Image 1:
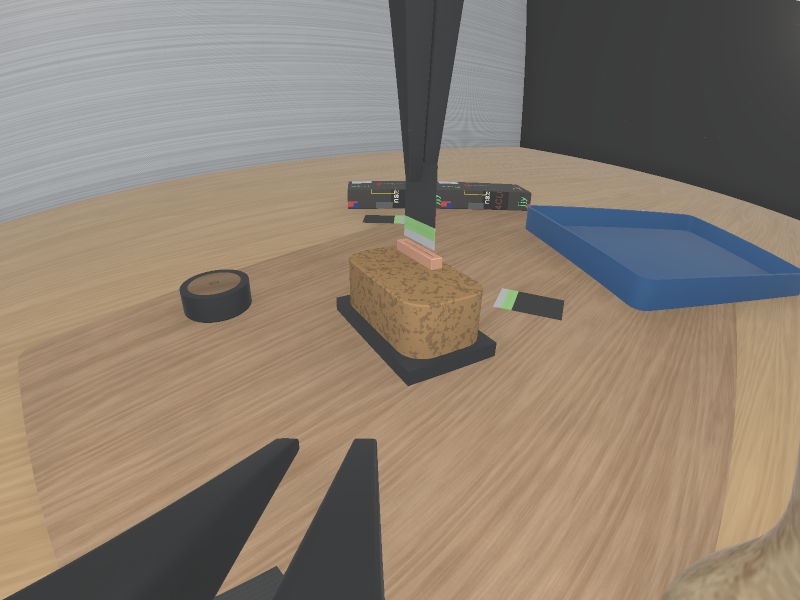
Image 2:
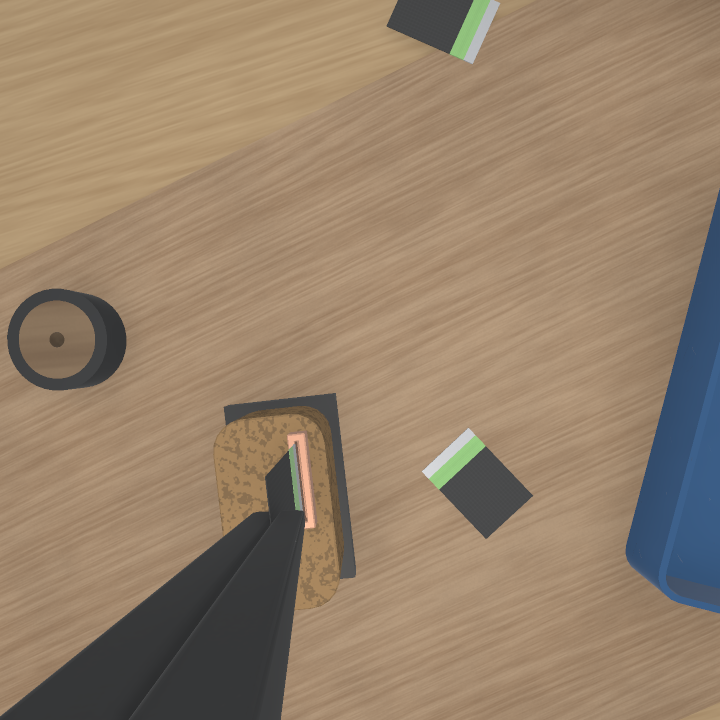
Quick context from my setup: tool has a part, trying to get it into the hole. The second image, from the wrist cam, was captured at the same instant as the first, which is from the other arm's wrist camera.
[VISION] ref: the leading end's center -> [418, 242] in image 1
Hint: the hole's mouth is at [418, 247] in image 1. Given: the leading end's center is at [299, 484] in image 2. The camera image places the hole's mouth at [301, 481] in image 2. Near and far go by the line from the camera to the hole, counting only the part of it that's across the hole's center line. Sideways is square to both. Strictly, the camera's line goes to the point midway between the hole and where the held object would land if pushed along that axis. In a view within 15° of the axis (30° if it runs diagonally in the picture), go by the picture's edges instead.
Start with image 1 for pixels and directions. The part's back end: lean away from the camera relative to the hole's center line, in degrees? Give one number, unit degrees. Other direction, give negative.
0

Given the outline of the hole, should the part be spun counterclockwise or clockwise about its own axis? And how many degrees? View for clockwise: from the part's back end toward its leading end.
0°

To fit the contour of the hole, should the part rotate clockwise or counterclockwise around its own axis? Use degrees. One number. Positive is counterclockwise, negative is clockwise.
0

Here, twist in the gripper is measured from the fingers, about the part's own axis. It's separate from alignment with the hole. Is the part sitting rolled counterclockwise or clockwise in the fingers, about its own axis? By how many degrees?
Counterclockwise, 4°

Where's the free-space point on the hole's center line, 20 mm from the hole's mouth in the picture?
[420, 206]

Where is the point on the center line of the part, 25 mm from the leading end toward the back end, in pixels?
[420, 189]

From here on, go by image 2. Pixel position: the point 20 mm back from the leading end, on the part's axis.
[286, 505]

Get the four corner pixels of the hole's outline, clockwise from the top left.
[294, 442], [297, 441], [307, 521], [304, 521]

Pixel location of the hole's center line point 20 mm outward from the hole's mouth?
[289, 502]

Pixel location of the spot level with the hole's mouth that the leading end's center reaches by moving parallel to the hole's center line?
[300, 481]

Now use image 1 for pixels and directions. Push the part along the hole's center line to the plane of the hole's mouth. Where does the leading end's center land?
[418, 247]

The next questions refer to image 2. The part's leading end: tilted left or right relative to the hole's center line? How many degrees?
0°
